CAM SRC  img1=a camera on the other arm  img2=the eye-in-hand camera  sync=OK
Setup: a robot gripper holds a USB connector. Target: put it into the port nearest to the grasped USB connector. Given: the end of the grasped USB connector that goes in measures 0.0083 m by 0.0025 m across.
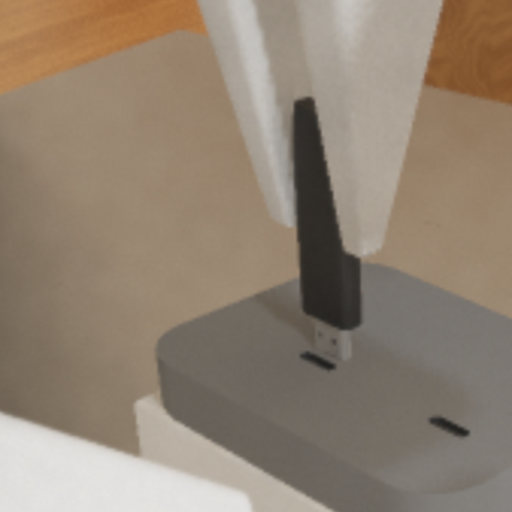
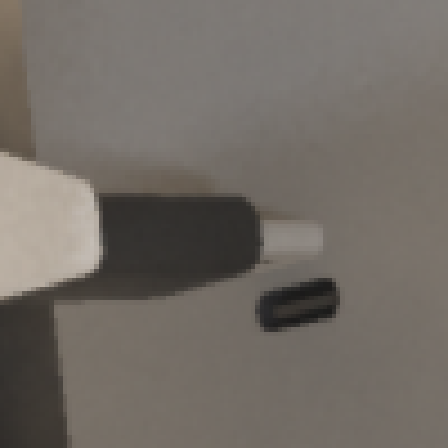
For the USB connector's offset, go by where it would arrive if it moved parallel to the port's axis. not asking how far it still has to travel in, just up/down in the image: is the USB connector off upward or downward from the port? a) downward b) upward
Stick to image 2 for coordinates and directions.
b
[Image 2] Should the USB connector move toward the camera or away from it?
toward
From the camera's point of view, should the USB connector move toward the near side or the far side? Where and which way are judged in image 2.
Toward the near side.
